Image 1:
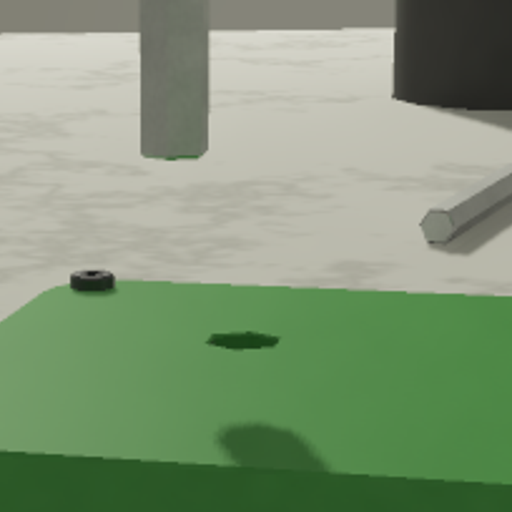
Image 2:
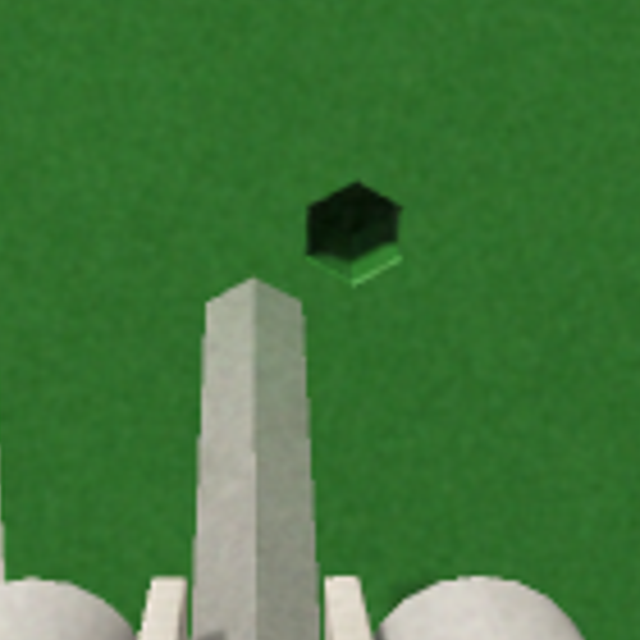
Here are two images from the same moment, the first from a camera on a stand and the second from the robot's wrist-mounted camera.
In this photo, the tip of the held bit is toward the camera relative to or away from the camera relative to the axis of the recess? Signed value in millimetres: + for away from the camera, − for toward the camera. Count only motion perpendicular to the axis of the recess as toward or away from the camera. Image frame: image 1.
2.6
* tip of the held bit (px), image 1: [174, 156]
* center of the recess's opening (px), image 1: [243, 340]
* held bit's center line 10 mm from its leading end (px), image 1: [174, 57]
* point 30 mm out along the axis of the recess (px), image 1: [248, 50]
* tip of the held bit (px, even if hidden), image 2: [254, 325]
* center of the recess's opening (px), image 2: [354, 233]
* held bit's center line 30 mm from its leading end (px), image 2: [255, 555]
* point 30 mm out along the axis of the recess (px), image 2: [376, 414]
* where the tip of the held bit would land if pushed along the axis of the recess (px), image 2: [253, 219]
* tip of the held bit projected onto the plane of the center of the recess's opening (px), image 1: [174, 334]
